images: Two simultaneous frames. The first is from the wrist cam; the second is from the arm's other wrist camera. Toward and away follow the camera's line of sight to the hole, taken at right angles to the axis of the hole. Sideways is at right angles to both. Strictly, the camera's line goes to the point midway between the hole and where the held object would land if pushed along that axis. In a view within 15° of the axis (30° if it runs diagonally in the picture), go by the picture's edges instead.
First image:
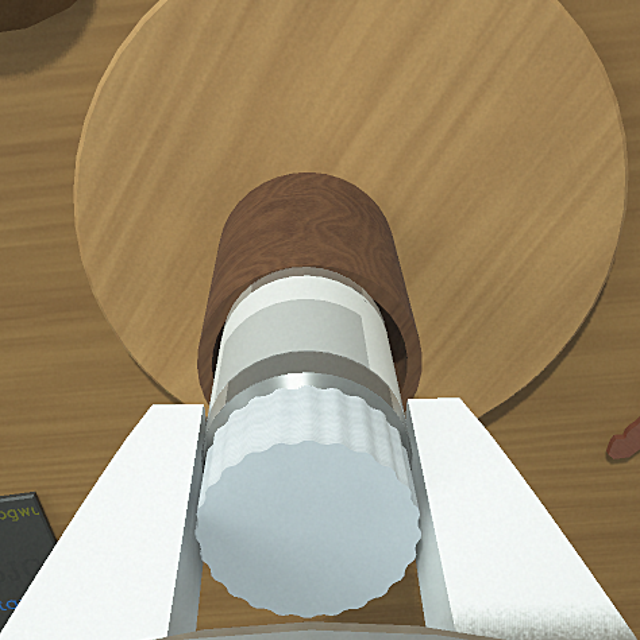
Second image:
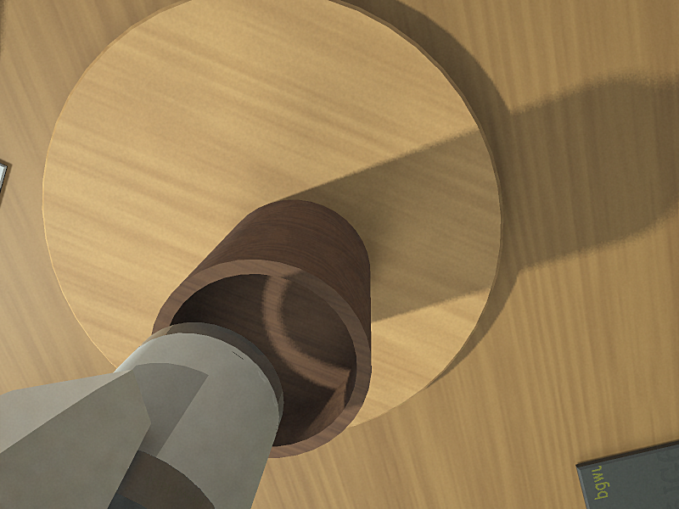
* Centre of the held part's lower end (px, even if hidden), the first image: [304, 338]
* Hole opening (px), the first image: [309, 369]
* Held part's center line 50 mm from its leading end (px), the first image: [307, 528]
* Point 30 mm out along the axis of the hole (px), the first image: [312, 474]
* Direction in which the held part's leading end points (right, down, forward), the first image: [0.01, -0.50, 0.86]
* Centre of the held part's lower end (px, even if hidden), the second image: [208, 388]
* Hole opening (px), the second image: [259, 365]
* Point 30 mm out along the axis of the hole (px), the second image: [211, 489]
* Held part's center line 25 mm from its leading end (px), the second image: [141, 497]
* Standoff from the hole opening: 4.2 mm
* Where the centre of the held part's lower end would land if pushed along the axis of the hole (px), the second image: [215, 375]
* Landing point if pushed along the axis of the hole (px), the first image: [304, 327]
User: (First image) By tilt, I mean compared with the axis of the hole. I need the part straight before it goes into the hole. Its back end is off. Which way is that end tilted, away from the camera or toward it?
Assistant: Toward the camera.
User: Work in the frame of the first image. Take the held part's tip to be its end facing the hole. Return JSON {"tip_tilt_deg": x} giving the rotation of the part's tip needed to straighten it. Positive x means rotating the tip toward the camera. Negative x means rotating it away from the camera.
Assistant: {"tip_tilt_deg": 3.0}
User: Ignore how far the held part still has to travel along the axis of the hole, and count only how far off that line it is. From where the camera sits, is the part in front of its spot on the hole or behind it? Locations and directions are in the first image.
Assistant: in front
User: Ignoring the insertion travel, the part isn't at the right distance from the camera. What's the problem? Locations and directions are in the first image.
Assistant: It's too close to the camera.
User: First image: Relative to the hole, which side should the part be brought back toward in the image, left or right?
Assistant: Right
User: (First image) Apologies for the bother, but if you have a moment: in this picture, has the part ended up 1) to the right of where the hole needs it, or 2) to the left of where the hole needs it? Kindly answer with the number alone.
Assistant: 2
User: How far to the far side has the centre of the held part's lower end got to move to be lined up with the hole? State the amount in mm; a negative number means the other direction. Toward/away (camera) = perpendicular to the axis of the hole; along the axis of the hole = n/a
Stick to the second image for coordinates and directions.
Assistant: -5.6
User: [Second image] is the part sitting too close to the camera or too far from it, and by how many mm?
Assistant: too far from the camera, 5.6 mm
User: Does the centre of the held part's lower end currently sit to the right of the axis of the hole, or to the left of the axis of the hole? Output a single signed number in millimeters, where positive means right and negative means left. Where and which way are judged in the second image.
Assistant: -6.4
